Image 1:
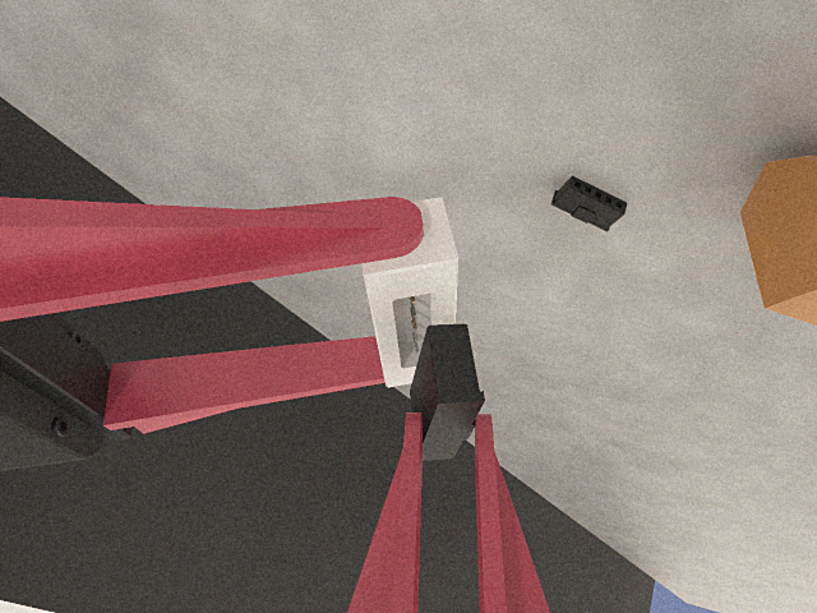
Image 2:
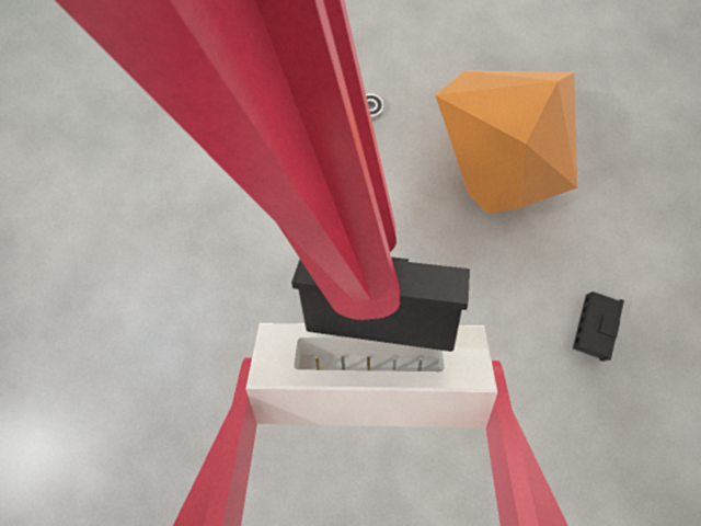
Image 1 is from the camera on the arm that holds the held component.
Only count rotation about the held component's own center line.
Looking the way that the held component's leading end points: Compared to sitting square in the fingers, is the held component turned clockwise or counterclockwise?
clockwise
